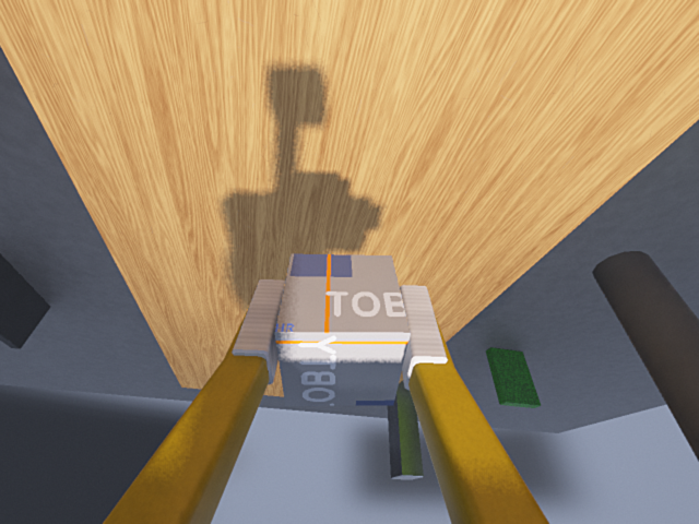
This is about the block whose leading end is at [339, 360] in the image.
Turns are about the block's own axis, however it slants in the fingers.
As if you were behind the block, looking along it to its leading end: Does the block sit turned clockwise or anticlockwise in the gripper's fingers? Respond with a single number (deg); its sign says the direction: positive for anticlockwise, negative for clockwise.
+3
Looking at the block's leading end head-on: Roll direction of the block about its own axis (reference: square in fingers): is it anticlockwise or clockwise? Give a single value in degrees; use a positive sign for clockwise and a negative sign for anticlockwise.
+3
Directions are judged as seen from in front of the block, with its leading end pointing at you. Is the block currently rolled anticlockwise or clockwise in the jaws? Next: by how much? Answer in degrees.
Clockwise, 3°
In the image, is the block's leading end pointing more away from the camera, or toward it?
Away
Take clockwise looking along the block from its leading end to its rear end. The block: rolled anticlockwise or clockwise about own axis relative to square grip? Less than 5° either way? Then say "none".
none
